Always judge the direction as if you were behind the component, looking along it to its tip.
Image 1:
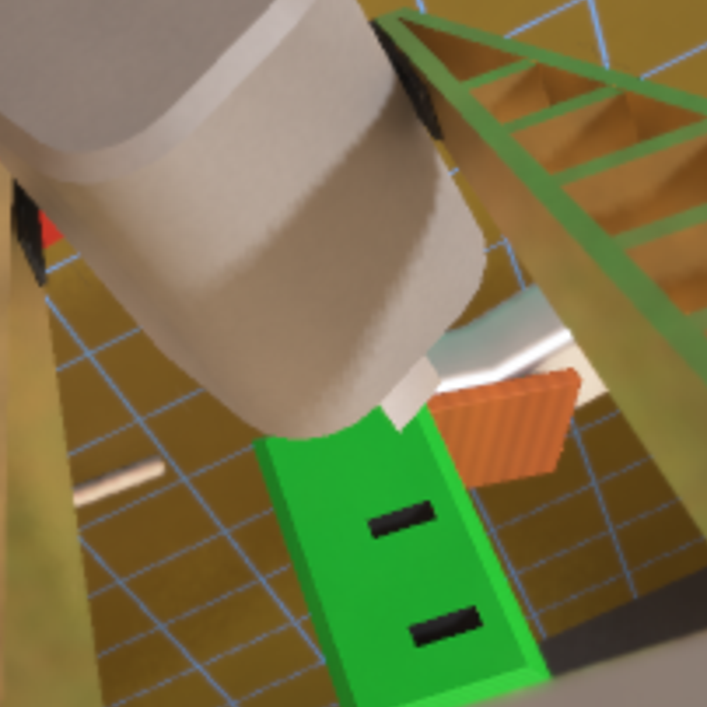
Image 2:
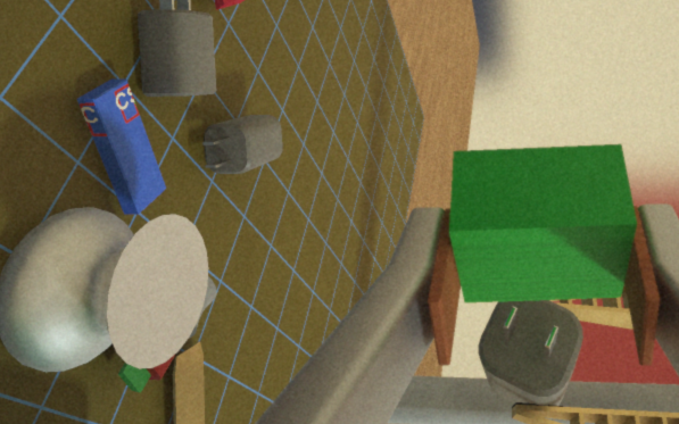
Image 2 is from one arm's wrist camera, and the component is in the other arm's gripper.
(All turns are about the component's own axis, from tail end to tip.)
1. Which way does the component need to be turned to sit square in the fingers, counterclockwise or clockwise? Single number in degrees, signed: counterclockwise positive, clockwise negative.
-27
